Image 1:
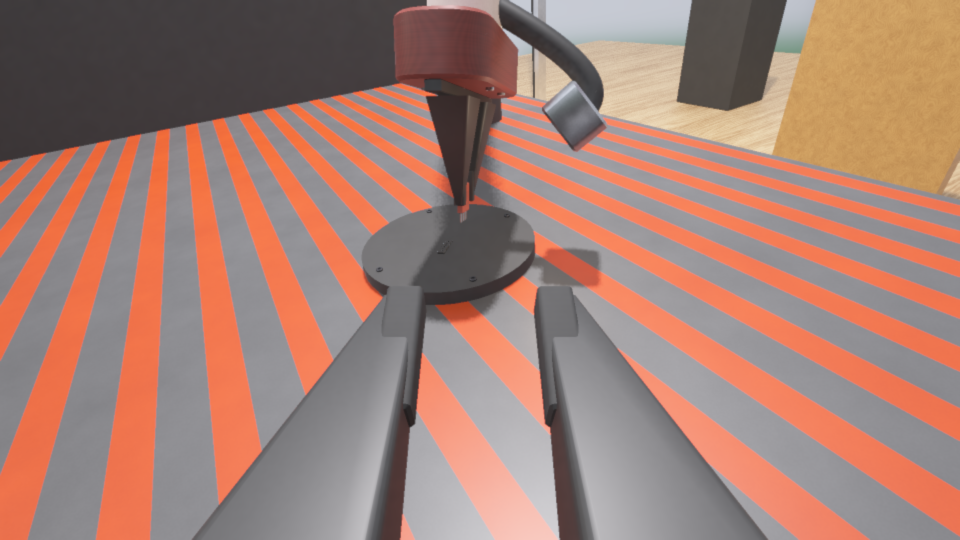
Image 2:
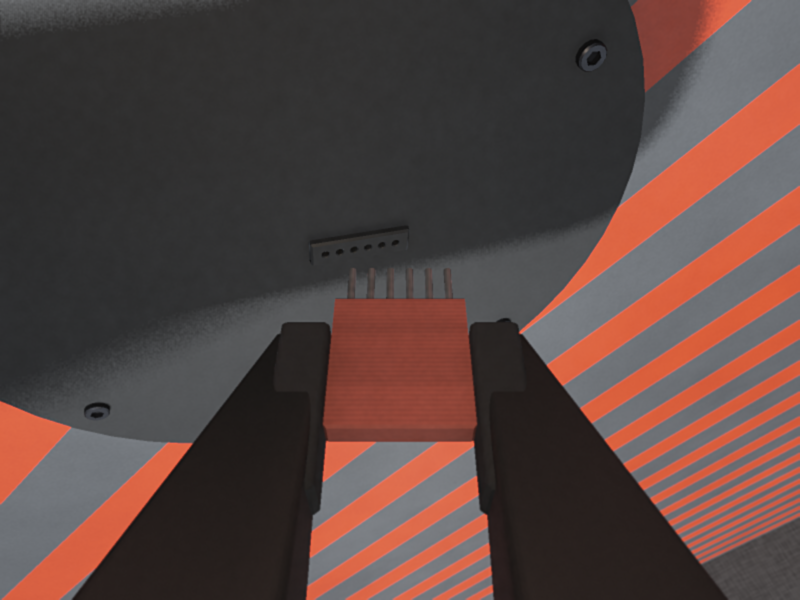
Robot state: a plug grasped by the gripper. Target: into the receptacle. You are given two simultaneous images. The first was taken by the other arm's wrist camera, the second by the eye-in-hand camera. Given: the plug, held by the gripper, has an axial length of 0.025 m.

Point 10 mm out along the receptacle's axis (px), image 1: (443, 233)
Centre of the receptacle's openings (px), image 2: (361, 248)
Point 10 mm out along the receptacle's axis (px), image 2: (376, 290)
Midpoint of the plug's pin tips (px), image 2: (400, 270)
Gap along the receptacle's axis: 21 mm
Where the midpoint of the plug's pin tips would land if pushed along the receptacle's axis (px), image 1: (466, 247)
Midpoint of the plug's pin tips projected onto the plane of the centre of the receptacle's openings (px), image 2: (360, 176)
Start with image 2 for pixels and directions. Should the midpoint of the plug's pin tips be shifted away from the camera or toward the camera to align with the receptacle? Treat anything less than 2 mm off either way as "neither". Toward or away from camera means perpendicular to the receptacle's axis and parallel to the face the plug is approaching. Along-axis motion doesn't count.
Away
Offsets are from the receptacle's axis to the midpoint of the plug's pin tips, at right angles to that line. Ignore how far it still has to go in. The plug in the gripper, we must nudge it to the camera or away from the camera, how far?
Away from the camera, 15 mm.
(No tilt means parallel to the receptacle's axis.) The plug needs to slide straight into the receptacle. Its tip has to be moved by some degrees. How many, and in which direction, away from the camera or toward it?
6.1 degrees, toward the camera.
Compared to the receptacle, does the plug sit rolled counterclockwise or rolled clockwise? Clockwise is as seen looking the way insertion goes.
Counterclockwise
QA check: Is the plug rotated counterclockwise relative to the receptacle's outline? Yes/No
Yes
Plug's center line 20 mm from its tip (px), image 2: (400, 398)
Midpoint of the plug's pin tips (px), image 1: (463, 220)
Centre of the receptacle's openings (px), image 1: (445, 245)
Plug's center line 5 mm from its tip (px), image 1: (463, 213)
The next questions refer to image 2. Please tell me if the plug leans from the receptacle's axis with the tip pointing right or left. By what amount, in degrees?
Right, 16.3°
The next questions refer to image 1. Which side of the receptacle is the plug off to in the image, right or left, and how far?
Right, 15 mm
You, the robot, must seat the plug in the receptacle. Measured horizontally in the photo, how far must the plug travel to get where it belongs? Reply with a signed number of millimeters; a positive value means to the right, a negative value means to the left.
-15 mm
